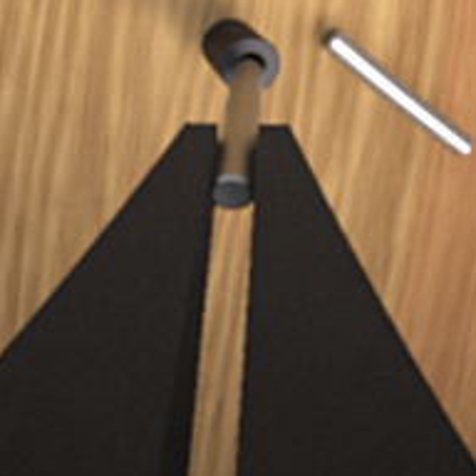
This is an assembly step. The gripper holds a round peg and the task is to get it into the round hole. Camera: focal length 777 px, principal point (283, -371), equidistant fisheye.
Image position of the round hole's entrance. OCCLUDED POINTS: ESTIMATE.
(250, 66)
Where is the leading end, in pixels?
(248, 72)
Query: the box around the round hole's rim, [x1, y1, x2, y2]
[235, 51, 266, 81]
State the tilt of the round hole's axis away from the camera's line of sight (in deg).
24 degrees
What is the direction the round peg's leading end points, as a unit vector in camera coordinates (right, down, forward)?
[0.00, 0.21, 0.98]
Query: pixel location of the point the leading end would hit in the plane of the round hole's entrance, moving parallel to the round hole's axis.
(245, 70)
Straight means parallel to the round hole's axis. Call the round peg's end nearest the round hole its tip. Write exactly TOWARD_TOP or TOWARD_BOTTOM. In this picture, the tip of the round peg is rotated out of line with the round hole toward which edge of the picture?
TOWARD_TOP
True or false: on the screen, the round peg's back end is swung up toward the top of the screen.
False
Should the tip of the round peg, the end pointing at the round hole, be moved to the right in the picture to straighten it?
No
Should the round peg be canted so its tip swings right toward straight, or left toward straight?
Left
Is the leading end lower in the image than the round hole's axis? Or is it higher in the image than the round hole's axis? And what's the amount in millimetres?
lower, 1 mm
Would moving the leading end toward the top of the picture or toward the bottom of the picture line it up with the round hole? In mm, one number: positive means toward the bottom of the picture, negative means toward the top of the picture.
-1
